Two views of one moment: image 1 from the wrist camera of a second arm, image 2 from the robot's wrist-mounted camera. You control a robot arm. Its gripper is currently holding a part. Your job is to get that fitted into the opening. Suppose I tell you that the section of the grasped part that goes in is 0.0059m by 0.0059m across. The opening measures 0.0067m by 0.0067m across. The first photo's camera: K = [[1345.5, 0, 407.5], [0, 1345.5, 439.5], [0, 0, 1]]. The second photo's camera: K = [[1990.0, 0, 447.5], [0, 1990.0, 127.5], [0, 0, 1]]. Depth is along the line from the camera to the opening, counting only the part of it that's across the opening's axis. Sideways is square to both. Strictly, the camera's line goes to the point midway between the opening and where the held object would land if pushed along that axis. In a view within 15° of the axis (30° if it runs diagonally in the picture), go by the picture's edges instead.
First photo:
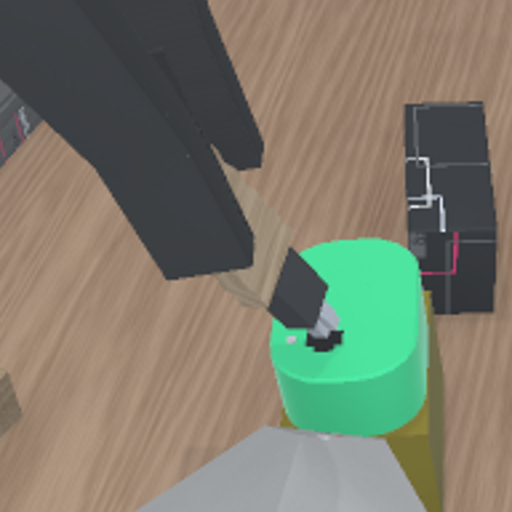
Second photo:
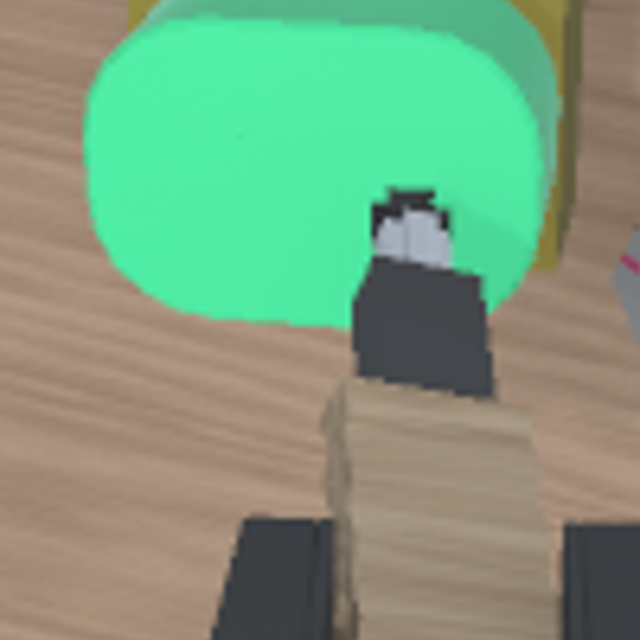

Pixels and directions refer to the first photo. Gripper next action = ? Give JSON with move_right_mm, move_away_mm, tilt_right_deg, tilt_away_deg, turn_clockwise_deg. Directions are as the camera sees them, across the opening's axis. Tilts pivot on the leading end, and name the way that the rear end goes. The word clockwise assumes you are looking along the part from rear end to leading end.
{"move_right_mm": -0.9, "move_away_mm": 0.9, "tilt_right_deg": 23, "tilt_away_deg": 8, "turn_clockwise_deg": -20}
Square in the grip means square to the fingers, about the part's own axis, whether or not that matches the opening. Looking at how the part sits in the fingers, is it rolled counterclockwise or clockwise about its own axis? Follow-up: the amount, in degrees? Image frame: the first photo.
clockwise, 19.1°
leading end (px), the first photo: [326, 324]
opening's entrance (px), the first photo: [324, 338]
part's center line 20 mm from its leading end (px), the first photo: [269, 269]
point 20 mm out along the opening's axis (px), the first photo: [306, 259]
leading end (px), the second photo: [411, 234]
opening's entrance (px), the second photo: [410, 226]
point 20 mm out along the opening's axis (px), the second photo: [370, 326]
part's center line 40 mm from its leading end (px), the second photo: [446, 629]
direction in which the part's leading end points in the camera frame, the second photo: [-0.08, -0.66, 0.75]
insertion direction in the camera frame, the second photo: [0.14, -0.35, 0.93]
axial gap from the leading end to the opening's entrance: 4.2 mm
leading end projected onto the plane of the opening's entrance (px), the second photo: [418, 215]
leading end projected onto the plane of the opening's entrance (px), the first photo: [329, 340]
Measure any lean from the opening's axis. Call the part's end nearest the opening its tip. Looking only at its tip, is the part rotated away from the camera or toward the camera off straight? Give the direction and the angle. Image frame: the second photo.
Toward the camera, 16.0°
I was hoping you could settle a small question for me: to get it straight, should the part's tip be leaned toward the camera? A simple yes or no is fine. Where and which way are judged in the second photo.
No
